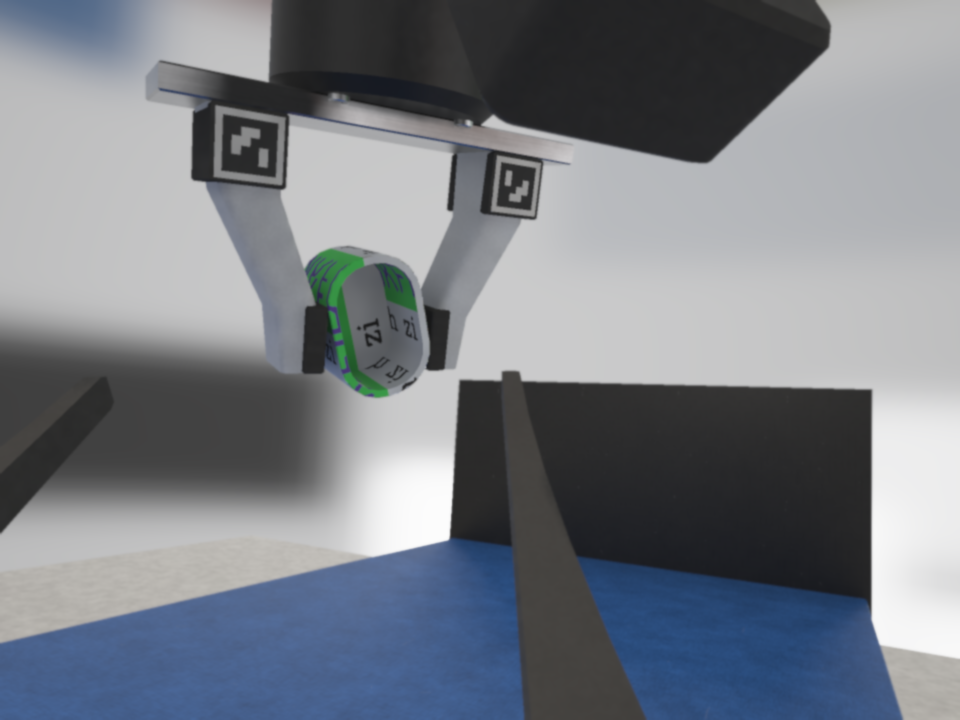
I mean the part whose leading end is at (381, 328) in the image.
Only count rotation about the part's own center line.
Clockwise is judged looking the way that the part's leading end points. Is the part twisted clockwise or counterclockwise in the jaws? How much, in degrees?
clockwise, 16 deg
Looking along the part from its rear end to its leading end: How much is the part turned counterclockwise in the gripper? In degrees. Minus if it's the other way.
-16
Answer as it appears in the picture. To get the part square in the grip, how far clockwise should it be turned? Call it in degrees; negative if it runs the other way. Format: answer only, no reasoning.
16
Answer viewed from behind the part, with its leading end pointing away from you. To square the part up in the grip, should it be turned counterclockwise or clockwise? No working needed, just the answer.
counterclockwise
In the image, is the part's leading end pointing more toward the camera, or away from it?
toward
